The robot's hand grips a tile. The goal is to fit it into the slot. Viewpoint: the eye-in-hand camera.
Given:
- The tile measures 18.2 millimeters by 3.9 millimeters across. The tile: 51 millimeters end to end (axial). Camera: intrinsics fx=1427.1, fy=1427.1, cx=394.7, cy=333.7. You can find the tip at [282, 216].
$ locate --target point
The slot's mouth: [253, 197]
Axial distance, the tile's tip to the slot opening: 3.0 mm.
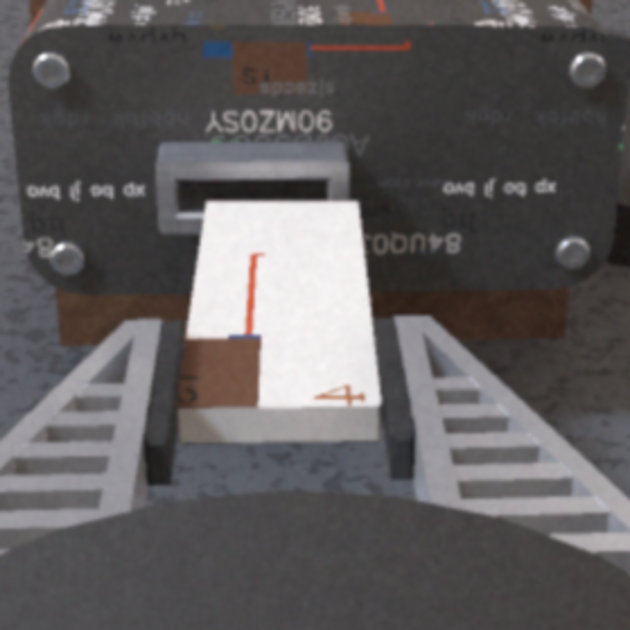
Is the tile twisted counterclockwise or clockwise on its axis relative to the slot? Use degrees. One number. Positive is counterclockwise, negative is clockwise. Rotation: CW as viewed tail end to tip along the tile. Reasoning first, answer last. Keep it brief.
Across its tip, its midline runs from [207, 216] to [357, 216]
Matched to the slot, that would run from [207, 216] to [357, 216]
So it's rolled about 0°
=> 0
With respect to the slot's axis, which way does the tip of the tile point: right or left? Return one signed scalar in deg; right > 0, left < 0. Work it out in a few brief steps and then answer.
Tip at [282, 216]
50 mm back along its center line: [279, 418]
If it were straight, that would be at [287, 418]
The difference has a component of 8.5 px left
At about 11.11 px/mm, that's 8.5 / 11.11 = 0.8 mm
Its tail end leans asin(0.8 / 50) = 1° that way, so its tip points right
=> 1
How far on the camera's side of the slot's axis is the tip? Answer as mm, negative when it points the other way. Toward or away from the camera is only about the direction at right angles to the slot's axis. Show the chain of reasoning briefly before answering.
Tip at [282, 216], slot at [253, 197]
Gap along the axis ≈ 3.0 mm
Pushed straight in, it lands at [282, 207]
Its miss has a component of 9.8 px away from the camera
Scale that way ≈ 7.62 px/mm
Offset = 9.8 / 7.62 = 1.3 mm
=> -1.3
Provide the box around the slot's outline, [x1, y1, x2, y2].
[176, 180, 328, 215]
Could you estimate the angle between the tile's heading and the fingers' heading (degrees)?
1
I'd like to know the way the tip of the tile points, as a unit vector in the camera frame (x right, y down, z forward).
[-0.06, -0.44, 0.90]
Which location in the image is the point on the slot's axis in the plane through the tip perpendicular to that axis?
[253, 206]
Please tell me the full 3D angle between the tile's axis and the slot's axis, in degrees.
1
